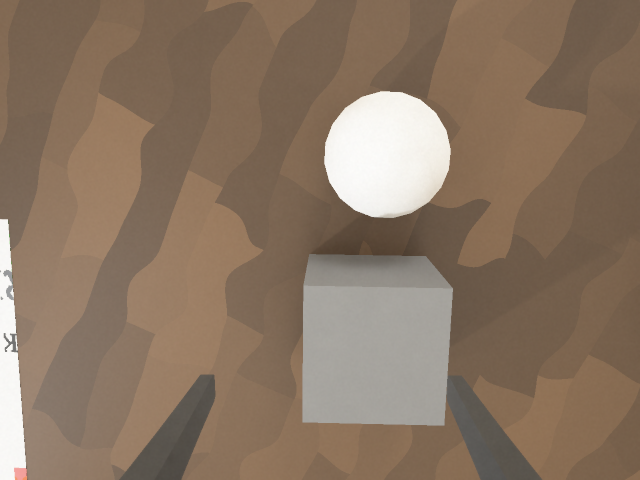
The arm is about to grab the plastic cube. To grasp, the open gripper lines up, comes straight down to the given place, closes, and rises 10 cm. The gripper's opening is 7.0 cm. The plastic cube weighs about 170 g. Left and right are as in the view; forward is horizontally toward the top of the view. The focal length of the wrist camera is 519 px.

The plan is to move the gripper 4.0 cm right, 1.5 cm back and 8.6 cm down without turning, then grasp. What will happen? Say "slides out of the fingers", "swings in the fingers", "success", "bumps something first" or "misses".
bumps something first

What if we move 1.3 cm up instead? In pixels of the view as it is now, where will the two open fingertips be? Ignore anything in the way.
(204, 406) and (457, 408)

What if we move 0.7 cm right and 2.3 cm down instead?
(248, 354) and (451, 355)

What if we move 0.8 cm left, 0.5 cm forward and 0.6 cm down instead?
(191, 360) and (415, 361)

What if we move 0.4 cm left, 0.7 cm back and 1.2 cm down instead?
(213, 386) and (426, 387)

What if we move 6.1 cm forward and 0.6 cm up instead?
(201, 186) and (462, 185)

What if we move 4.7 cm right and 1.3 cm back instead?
(368, 425) and (599, 426)

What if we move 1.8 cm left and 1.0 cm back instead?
(158, 413) and (386, 414)

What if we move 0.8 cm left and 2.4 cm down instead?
(208, 353) and (409, 354)
